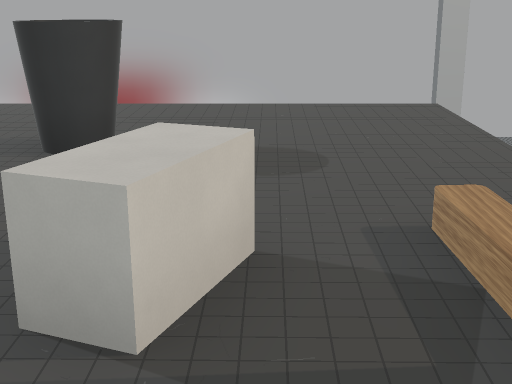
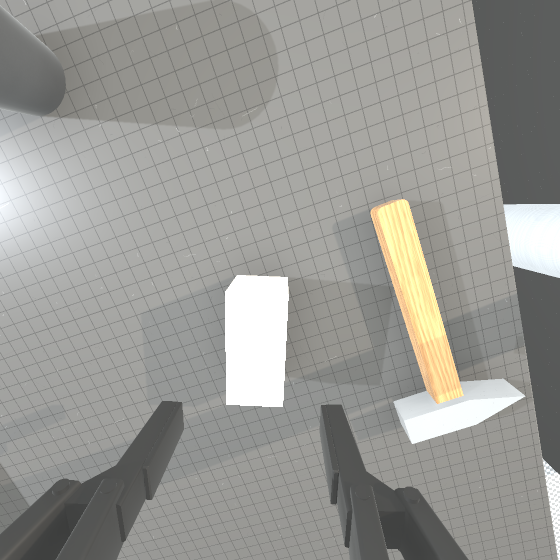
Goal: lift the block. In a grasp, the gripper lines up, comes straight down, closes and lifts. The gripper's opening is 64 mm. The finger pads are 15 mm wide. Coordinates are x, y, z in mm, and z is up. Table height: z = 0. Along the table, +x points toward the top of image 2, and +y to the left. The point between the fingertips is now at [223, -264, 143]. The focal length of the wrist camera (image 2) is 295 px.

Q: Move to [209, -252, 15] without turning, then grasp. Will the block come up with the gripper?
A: Yes

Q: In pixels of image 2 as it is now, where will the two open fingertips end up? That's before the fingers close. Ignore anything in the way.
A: [219, 330] and [290, 331]

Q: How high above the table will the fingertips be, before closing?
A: 15 mm

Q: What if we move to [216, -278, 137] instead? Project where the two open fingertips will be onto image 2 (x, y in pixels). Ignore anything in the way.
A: [218, 417] and [348, 420]

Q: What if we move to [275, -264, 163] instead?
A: [153, 329] and [331, 332]

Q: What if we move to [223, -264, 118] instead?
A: [198, 384] and [314, 386]

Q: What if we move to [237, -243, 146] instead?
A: [133, 391] and [275, 394]

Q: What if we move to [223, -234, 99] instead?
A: [159, 365] and [263, 367]

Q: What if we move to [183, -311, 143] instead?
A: [284, 484] and [412, 487]

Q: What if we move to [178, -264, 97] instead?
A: [212, 425] and [309, 427]

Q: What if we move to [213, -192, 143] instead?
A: [37, 430] and [169, 433]
